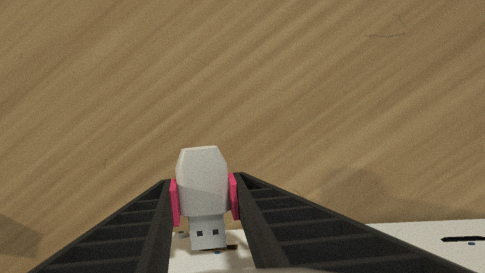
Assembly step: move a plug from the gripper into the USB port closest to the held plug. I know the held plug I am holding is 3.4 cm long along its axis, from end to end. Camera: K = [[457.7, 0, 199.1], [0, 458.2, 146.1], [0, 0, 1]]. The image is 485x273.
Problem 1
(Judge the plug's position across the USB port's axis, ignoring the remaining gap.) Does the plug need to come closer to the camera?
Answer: No.
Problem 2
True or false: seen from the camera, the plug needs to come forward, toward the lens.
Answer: False
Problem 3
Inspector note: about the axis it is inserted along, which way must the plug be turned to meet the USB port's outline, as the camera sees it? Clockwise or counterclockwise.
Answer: clockwise
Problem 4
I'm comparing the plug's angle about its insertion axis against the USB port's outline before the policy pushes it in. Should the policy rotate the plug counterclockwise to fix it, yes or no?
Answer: No.
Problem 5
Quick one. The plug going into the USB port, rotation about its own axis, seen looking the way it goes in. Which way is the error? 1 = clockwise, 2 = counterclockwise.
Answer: 2
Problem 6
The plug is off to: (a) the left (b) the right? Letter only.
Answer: a
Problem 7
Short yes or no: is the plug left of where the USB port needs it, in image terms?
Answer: Yes
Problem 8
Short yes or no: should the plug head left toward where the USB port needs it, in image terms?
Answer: No
